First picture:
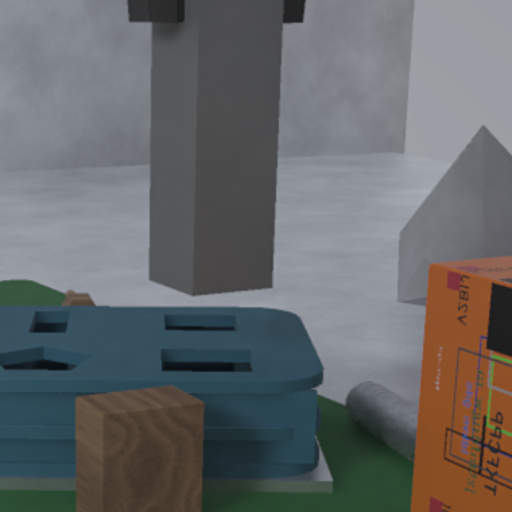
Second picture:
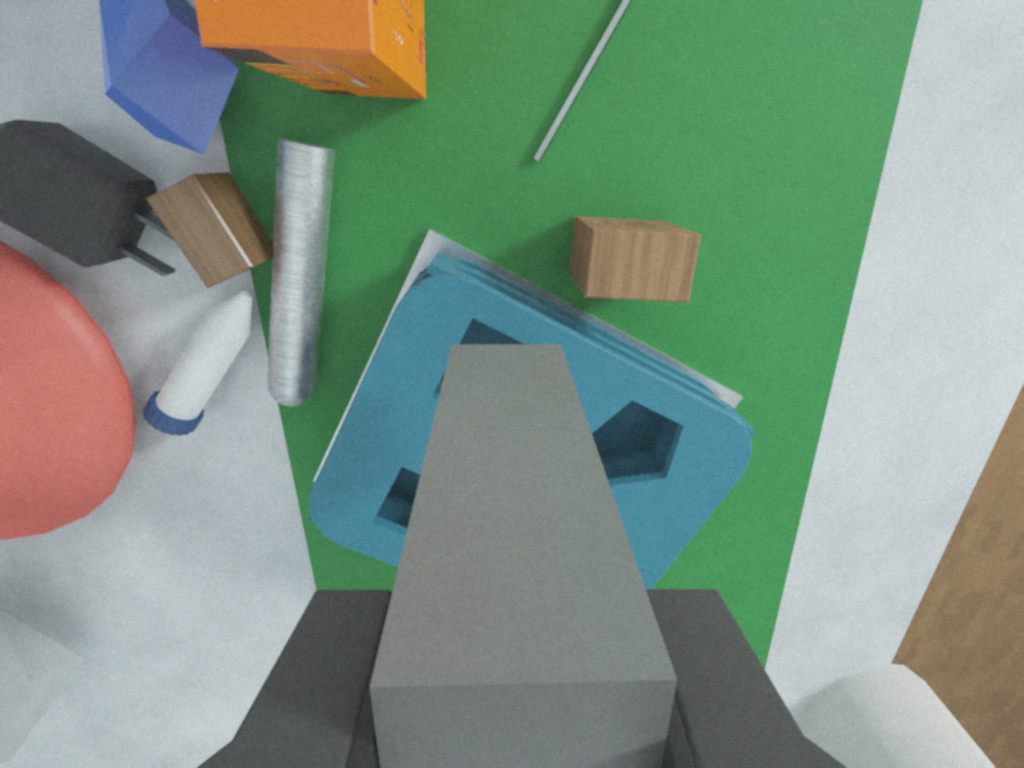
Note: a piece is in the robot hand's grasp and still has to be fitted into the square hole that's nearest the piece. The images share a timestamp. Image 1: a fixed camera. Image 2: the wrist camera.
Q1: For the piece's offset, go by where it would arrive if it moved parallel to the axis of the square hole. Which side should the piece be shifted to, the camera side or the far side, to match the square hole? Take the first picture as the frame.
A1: The far side, 7 mm.
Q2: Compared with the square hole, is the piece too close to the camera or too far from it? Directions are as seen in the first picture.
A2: Too close
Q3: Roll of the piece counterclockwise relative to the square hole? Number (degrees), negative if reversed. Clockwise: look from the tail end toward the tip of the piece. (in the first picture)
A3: +28
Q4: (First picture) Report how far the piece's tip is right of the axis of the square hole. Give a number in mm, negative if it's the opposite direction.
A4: 0
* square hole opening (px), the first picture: (207, 360)
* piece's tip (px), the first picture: (209, 284)
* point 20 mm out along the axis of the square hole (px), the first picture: (209, 297)
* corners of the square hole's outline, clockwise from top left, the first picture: (160, 349), (250, 349), (257, 371), (161, 371)
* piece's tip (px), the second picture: (506, 394)
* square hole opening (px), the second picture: (493, 379)
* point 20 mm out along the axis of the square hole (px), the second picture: (493, 406)
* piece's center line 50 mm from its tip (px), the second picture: (510, 507)
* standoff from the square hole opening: 26 mm
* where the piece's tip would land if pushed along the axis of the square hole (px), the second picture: (504, 360)
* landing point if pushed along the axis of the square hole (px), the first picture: (207, 365)
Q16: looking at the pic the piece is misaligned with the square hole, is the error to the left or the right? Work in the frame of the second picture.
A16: to the right
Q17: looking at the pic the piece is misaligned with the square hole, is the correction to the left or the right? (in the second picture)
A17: to the left
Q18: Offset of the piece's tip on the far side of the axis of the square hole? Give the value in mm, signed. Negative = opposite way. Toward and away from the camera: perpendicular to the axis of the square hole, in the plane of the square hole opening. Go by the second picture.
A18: -6
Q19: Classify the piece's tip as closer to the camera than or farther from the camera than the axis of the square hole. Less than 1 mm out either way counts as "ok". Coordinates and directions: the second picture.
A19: closer
